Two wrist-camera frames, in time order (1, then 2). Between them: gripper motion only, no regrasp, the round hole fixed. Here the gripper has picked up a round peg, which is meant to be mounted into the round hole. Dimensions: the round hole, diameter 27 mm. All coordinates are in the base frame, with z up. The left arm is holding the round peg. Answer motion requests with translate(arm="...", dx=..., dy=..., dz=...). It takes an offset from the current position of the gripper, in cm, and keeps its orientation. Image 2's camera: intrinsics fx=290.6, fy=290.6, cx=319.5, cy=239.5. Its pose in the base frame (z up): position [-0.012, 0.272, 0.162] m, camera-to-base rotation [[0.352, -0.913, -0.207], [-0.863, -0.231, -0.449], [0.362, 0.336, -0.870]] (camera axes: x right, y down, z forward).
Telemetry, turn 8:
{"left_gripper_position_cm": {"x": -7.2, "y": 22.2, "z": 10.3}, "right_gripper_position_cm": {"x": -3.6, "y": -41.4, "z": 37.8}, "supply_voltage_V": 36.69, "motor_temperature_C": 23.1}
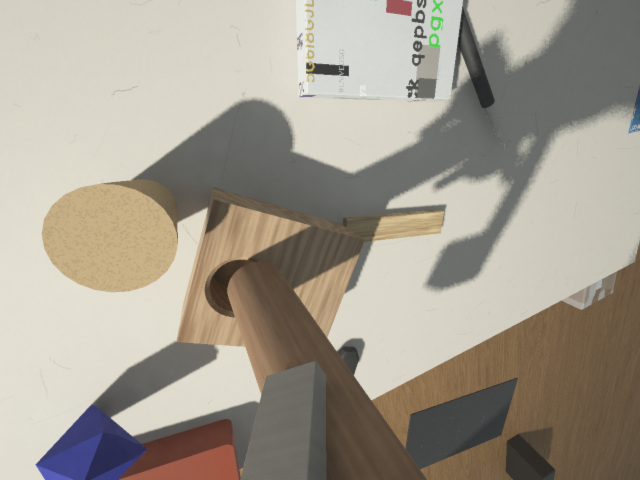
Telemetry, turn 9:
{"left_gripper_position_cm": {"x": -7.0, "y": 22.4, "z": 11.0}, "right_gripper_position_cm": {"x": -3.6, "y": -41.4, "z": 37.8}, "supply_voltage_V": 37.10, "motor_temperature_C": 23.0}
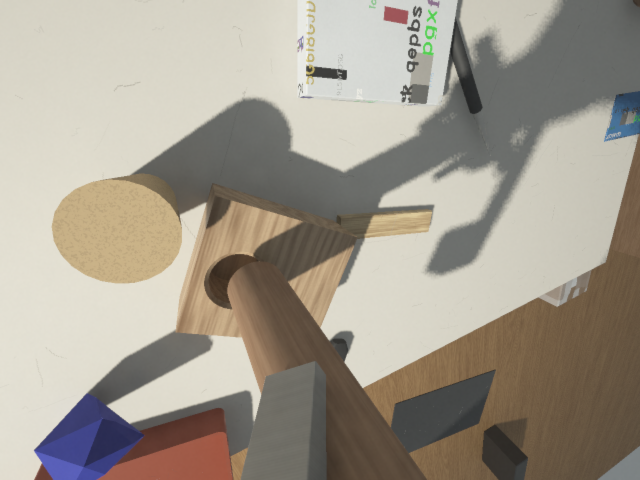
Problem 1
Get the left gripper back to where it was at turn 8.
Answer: translate(arm="left", dx=-0.2, dy=-0.2, dz=-0.7)
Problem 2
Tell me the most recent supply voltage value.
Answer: 37.10 V
